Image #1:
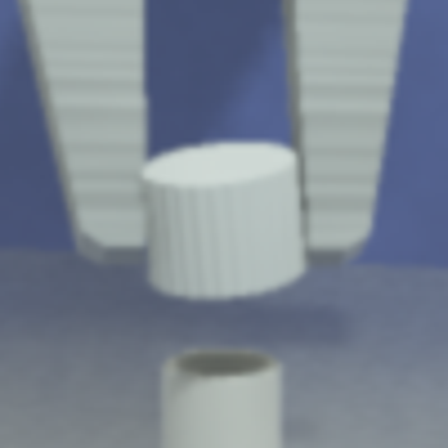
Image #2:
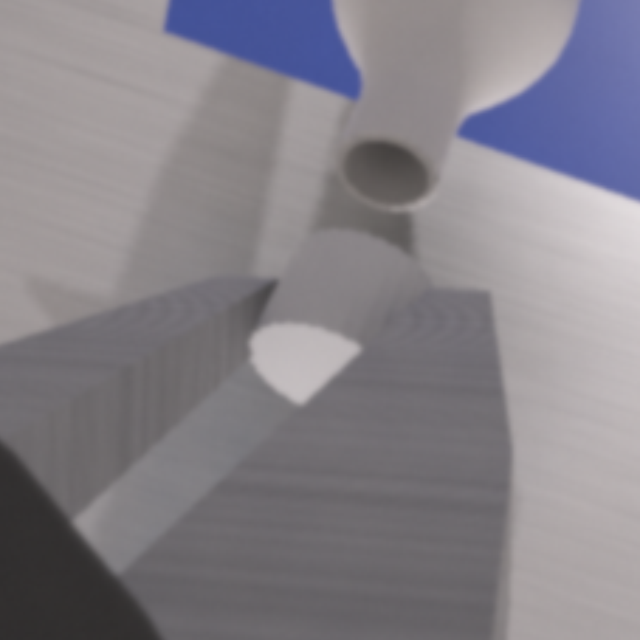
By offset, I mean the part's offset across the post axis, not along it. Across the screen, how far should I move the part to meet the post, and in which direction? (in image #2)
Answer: 2.4 mm to the left
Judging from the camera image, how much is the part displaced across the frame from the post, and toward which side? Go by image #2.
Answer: 2.4 mm toward the right
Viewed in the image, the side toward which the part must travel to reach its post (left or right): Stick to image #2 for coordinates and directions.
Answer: Left
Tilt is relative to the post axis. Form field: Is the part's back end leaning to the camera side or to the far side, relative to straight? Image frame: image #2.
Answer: The back end leans 6.2° to the far side.
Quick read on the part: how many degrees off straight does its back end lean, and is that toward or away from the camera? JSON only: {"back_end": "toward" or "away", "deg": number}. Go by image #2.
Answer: {"back_end": "away", "deg": 6.2}
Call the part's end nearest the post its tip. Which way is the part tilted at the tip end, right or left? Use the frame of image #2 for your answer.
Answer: Right
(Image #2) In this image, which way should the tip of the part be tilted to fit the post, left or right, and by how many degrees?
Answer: Left, 3.9 degrees
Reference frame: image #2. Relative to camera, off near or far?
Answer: Far
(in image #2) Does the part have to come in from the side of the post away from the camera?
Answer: Yes
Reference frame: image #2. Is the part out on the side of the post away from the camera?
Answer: Yes
